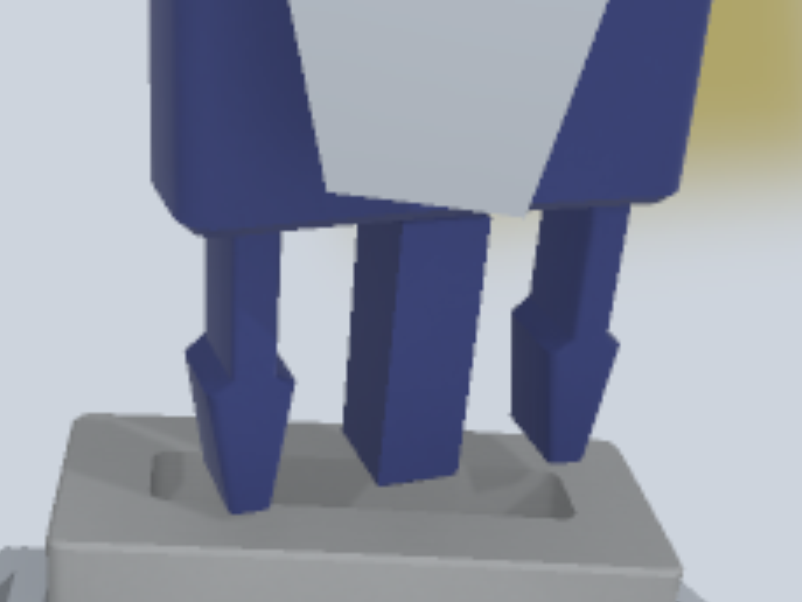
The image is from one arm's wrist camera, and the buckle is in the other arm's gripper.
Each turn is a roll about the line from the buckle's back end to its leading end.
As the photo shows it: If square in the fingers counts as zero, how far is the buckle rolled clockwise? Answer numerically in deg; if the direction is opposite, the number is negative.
-28
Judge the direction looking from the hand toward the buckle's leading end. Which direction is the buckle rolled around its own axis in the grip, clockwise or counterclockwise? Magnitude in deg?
counterclockwise, 28°
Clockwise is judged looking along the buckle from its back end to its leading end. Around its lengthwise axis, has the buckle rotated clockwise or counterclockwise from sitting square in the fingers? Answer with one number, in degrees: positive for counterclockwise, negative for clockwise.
+28
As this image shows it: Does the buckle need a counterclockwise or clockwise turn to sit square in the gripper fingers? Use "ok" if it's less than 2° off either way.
clockwise
